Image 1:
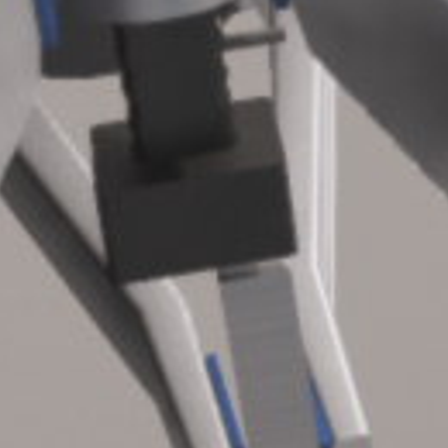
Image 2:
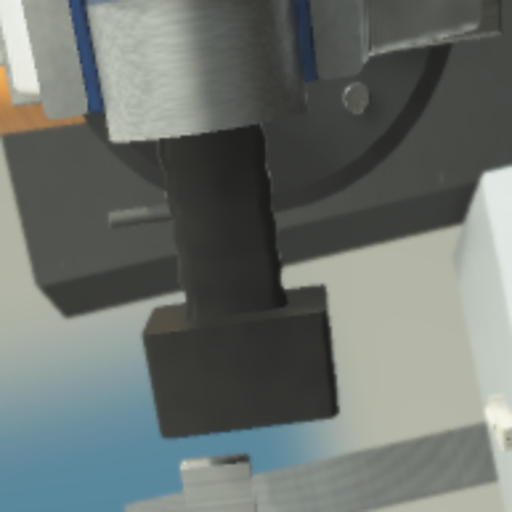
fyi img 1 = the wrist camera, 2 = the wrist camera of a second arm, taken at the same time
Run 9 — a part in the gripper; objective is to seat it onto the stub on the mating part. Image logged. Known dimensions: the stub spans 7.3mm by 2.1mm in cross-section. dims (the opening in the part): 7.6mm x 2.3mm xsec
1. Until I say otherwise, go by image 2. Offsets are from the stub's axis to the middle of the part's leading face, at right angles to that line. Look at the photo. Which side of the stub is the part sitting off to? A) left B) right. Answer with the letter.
B
